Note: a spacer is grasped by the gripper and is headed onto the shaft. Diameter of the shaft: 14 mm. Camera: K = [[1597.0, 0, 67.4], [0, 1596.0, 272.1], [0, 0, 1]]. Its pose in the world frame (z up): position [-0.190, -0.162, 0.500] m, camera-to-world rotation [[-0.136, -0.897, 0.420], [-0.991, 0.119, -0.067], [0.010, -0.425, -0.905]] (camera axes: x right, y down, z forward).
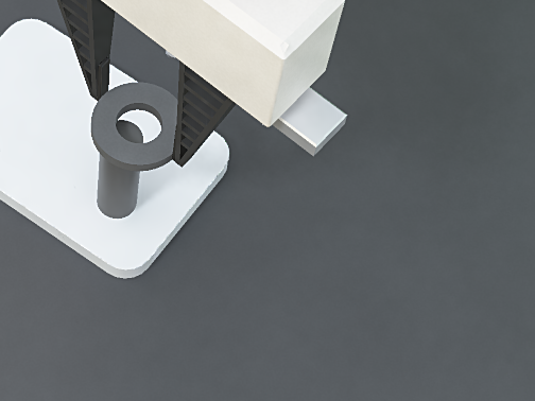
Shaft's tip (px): [121, 138]
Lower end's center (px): [138, 130]
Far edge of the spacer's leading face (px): [141, 89]
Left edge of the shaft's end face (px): [100, 136]
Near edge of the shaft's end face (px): [120, 157]
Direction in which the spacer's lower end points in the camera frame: [-0.01, 0.43, 0.91]
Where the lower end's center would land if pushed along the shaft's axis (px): [137, 134]

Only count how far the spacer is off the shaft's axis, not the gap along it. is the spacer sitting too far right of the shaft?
yes

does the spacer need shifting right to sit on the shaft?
no

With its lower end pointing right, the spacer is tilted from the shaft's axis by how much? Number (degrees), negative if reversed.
0

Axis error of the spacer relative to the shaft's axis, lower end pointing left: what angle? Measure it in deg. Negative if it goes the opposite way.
0

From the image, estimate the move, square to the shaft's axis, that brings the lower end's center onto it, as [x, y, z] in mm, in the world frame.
[-0.6, 5.3, 0.0]

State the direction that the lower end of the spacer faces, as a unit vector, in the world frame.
[0.00, 0.00, -1.00]

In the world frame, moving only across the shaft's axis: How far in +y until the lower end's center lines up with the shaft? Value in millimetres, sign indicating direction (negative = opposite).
5.3

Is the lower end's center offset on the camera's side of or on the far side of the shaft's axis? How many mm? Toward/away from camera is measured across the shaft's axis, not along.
1.8 mm to the far side
